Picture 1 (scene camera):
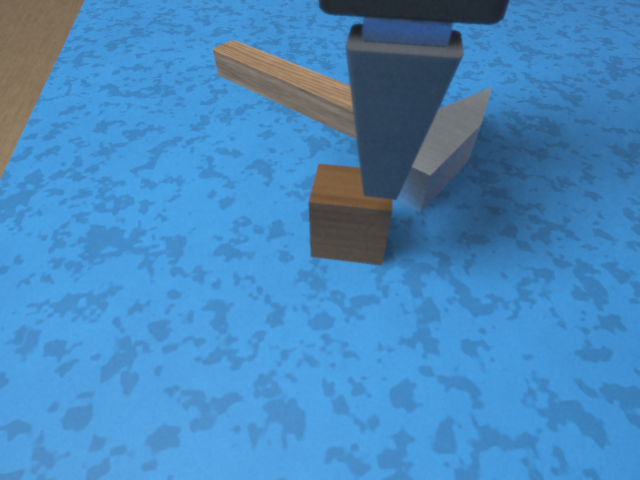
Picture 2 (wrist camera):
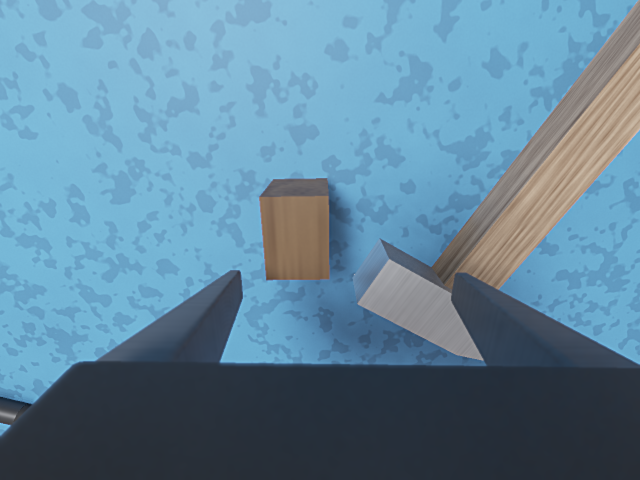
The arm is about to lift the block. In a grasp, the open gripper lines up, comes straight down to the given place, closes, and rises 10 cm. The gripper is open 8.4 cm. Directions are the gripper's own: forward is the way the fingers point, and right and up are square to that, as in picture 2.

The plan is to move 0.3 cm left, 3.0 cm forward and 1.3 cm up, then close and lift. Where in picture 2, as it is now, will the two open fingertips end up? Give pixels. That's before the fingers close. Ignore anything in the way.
[248, 229] and [427, 230]

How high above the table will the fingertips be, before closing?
2.7 cm

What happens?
It's held firmly, and lifts cleanly.
